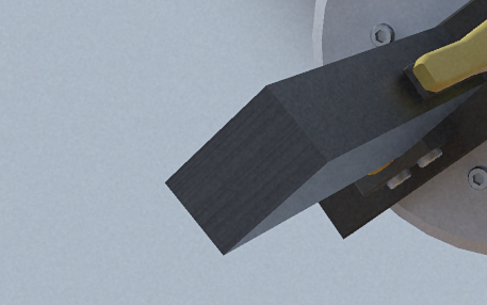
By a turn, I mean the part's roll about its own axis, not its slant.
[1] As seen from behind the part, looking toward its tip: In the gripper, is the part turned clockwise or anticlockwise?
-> clockwise
